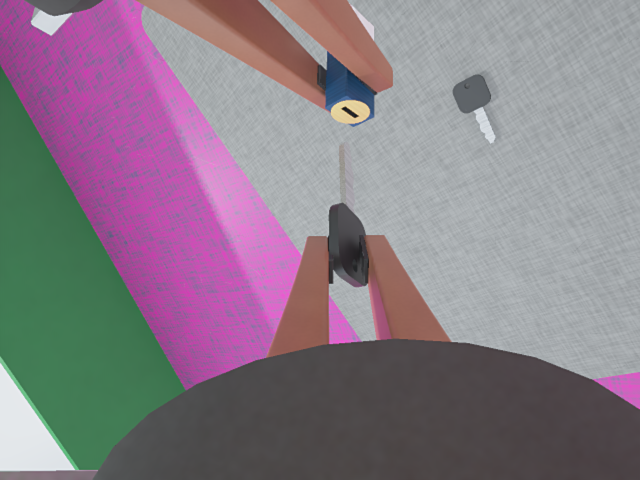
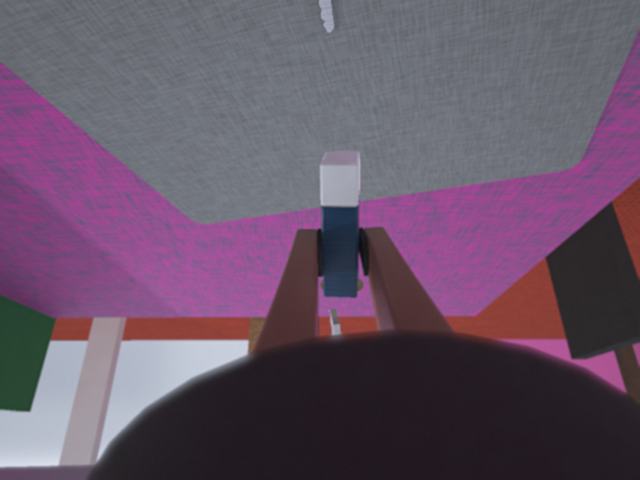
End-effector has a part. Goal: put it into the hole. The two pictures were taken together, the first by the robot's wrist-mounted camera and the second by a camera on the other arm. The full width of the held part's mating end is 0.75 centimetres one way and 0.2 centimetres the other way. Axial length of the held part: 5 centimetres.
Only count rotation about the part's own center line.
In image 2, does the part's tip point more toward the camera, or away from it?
toward
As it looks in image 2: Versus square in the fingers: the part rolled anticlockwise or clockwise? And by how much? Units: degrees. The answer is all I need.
clockwise, 25.8°
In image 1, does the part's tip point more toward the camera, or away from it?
away
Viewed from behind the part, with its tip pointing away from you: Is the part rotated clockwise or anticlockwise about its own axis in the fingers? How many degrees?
anticlockwise, 25.8°
